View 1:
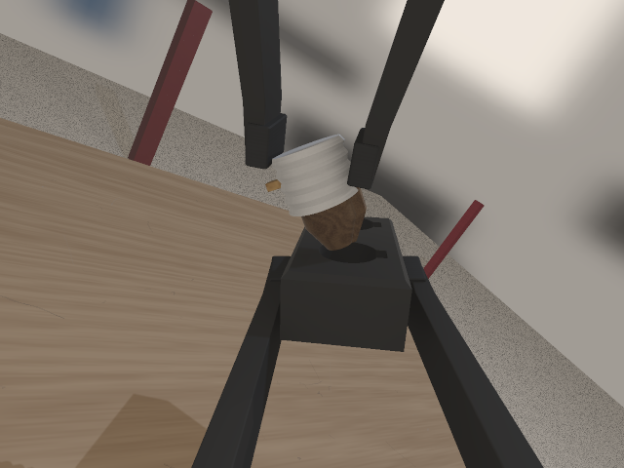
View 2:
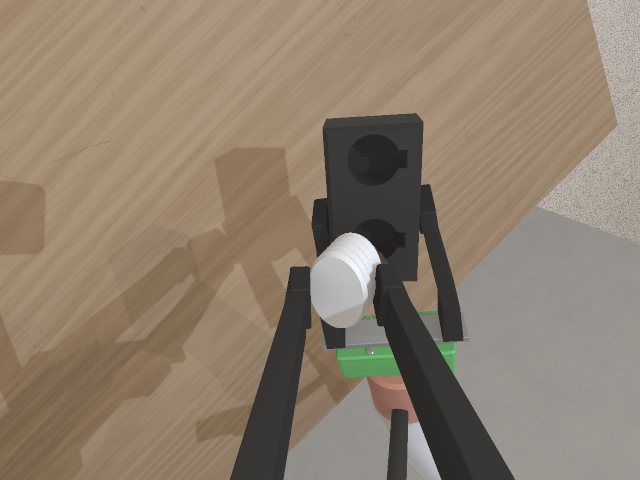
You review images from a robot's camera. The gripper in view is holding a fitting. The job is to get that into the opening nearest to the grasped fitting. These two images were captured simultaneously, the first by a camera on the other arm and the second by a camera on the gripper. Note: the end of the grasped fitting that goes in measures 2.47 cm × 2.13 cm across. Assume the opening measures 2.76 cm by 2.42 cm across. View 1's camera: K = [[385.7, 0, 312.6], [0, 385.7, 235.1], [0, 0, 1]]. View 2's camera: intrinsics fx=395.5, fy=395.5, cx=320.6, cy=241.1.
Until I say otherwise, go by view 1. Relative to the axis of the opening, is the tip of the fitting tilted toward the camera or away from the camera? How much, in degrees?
0°

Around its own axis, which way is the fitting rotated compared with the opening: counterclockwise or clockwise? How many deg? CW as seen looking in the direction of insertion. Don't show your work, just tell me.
4° clockwise

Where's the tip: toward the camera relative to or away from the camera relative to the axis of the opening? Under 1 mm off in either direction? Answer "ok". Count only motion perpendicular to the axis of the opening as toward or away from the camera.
toward

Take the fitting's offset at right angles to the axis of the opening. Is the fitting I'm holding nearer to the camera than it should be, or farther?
It's nearer than it should be.

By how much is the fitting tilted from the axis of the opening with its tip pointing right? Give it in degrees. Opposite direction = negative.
21

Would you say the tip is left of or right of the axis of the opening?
left

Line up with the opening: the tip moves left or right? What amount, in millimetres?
4 mm right
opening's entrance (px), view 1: [348, 251]
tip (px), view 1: [340, 244]
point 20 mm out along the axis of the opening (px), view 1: [351, 203]
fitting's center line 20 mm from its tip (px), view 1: [323, 197]
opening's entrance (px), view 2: [374, 240]
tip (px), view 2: [368, 252]
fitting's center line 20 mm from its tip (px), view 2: [353, 271]
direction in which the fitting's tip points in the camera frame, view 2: [0.44, -0.43, 0.79]
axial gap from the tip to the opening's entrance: 4 mm
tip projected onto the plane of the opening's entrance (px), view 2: [367, 248]
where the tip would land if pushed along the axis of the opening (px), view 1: [339, 254]
